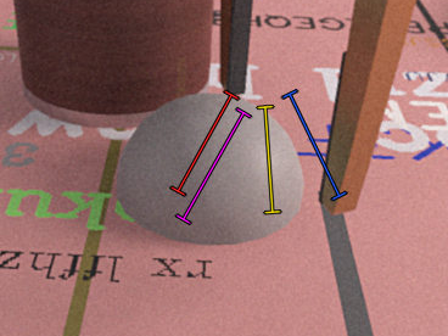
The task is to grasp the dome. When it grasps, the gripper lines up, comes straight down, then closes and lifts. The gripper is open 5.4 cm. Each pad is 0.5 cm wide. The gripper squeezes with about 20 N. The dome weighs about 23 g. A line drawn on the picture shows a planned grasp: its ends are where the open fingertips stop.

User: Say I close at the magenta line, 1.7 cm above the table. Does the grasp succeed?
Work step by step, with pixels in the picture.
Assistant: Open fingertips: [183, 219] and [243, 112]
Way in: a finger hits the dome at [237, 100].
Answer: No.
